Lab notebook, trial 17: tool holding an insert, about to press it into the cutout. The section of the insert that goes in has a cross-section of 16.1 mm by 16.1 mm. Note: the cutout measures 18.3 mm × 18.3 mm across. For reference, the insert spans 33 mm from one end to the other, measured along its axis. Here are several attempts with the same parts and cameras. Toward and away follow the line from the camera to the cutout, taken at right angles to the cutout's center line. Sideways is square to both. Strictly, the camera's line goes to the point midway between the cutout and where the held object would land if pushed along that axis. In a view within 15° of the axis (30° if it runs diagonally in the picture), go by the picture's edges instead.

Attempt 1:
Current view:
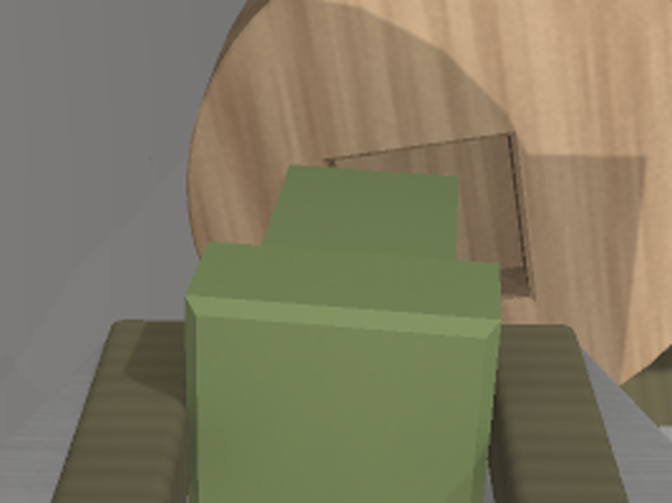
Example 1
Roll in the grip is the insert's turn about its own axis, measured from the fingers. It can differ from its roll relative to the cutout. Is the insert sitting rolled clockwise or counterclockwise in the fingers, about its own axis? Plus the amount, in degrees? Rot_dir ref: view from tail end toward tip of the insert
1° clockwise
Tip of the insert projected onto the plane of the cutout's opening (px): (370, 220)

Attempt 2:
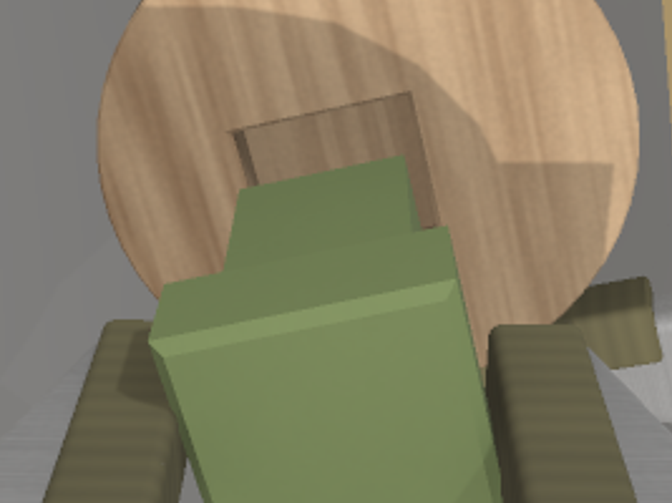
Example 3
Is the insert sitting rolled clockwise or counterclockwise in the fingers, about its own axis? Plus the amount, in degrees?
14° counterclockwise
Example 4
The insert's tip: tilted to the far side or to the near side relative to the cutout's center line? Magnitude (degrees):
0°
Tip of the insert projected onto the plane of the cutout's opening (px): (341, 202)

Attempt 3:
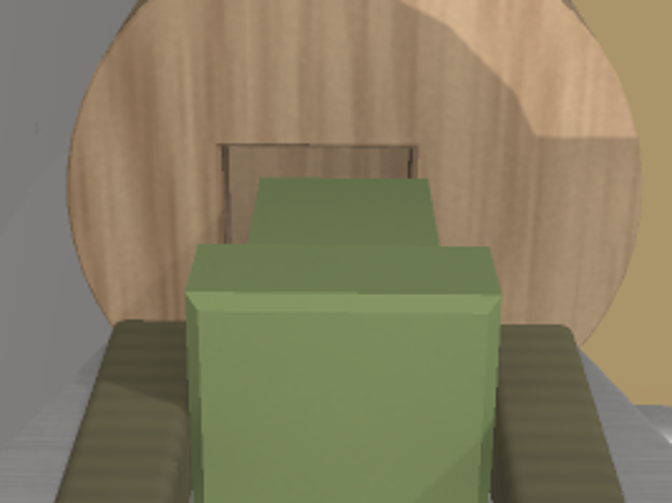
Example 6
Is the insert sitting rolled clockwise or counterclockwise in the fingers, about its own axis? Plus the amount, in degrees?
0°
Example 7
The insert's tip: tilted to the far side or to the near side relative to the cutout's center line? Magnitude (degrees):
2° to the far side
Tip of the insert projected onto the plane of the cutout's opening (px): (343, 249)

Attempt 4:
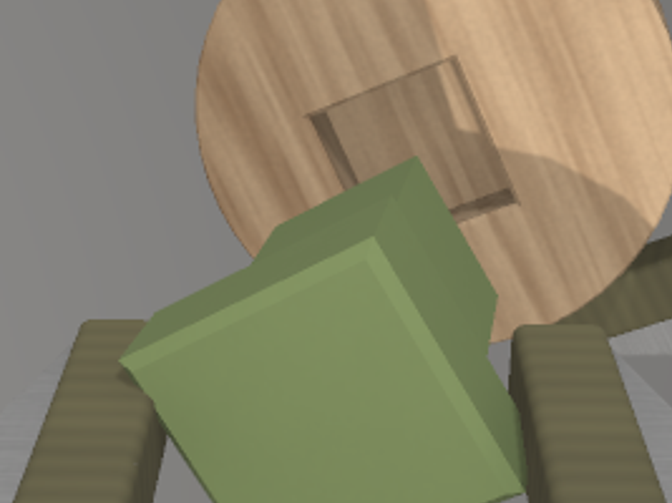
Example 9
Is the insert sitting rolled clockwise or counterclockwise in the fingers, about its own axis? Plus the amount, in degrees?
31° counterclockwise
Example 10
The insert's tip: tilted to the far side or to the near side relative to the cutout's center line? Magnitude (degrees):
0°
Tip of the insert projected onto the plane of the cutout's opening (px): (419, 178)

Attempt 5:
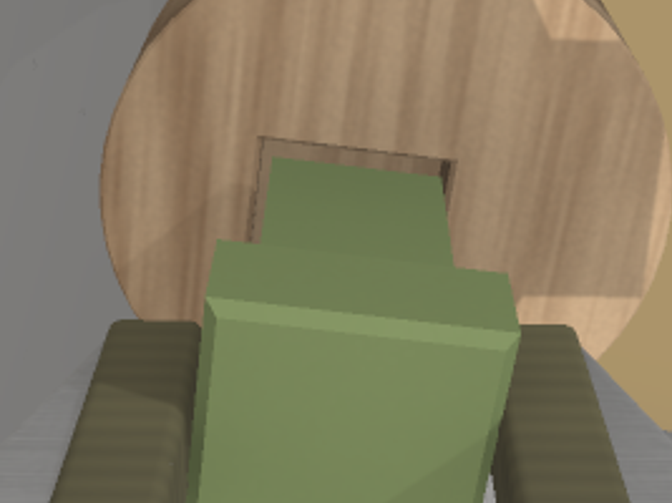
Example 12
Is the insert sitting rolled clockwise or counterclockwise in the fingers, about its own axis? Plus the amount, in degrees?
7° clockwise
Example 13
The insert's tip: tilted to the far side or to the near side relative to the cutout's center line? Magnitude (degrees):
0°
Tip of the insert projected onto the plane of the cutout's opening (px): (346, 231)

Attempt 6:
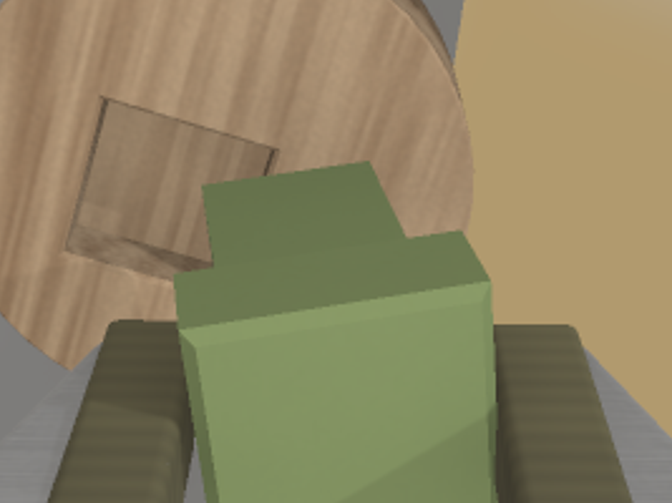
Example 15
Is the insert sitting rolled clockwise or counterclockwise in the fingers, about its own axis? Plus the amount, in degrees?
6° counterclockwise
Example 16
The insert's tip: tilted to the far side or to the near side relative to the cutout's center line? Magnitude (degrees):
3° to the far side
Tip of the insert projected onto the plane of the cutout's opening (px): (298, 199)

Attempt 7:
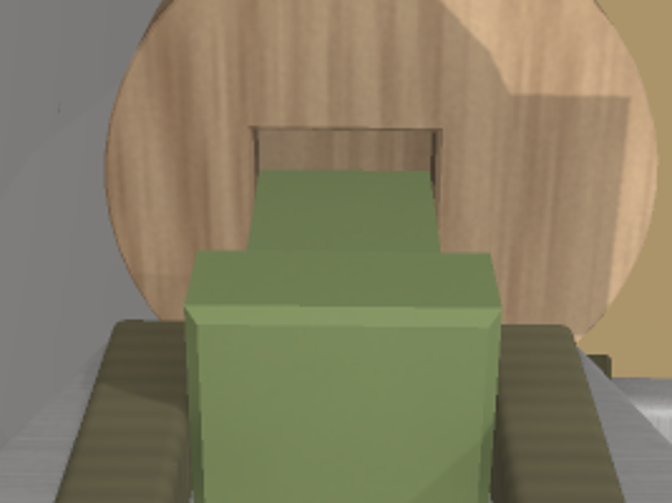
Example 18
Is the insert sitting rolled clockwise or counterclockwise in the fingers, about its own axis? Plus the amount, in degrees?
0°
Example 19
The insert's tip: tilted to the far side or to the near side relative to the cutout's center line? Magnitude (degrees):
0°
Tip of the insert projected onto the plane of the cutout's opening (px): (344, 215)

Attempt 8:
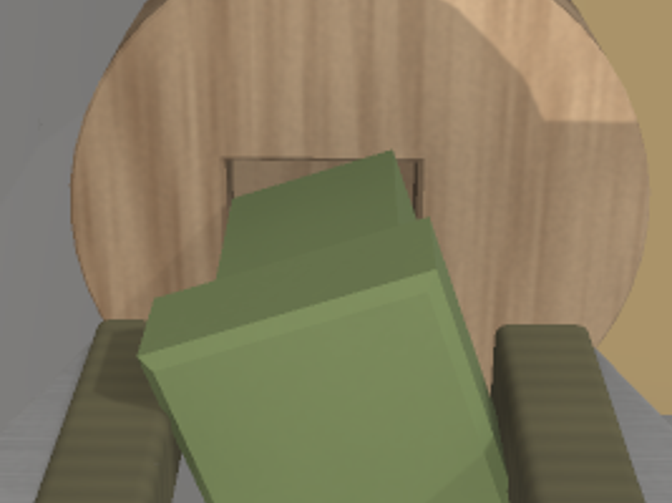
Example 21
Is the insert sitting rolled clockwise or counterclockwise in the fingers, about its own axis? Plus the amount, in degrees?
19° counterclockwise
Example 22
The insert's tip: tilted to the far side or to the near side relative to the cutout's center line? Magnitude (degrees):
0°
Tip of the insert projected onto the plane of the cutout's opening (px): (338, 245)
